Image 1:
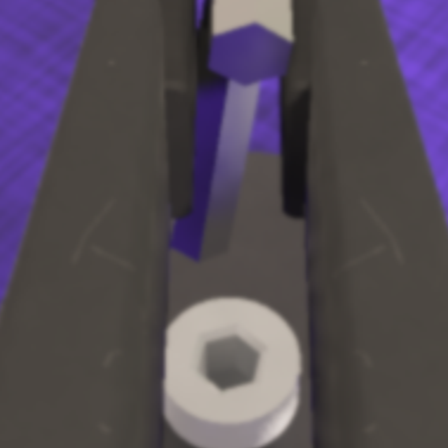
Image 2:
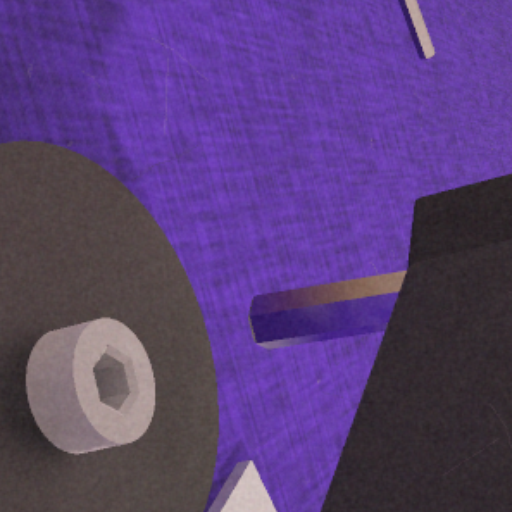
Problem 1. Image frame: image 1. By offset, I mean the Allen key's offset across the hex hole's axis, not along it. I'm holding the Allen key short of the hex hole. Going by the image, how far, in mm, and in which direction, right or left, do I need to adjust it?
3.2 mm, right
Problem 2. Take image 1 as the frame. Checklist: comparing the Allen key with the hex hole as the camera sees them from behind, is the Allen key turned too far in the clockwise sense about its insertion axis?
No
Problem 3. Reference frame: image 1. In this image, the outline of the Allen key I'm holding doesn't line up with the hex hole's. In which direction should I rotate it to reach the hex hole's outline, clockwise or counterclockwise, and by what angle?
Clockwise, 12.8°.
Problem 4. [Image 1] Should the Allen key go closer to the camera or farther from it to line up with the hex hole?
Closer
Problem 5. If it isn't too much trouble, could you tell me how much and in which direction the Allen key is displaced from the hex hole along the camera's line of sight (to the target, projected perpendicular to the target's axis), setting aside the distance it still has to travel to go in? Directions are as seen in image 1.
1.1 mm away from the camera
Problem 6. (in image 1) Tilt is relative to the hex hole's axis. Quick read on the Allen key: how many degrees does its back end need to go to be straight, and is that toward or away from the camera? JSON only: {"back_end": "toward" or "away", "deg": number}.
{"back_end": "toward", "deg": 1.5}
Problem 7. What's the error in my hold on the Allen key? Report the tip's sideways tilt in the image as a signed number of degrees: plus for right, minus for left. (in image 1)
-7.1°
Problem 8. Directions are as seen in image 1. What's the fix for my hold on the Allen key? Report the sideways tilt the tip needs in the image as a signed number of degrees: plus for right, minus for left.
7.1°
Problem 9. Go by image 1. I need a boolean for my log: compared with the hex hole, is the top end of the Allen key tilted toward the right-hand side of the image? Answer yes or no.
yes
